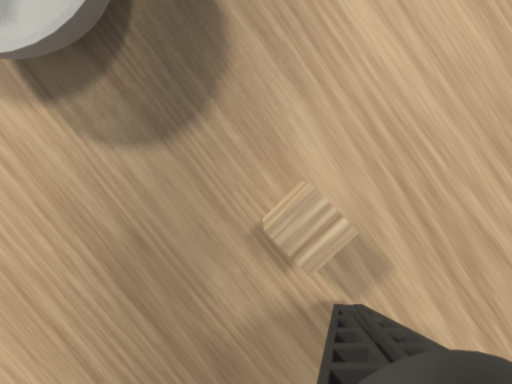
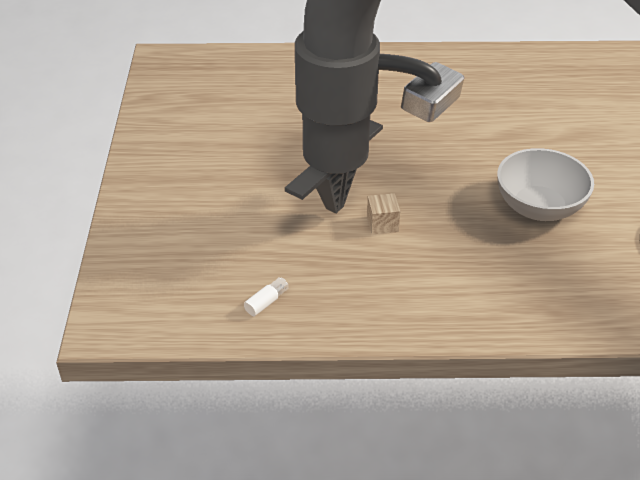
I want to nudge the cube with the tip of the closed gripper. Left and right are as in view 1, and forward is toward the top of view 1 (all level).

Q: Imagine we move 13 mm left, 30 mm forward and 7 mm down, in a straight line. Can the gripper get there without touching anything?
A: No

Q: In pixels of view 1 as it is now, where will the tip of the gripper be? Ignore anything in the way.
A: (316, 247)
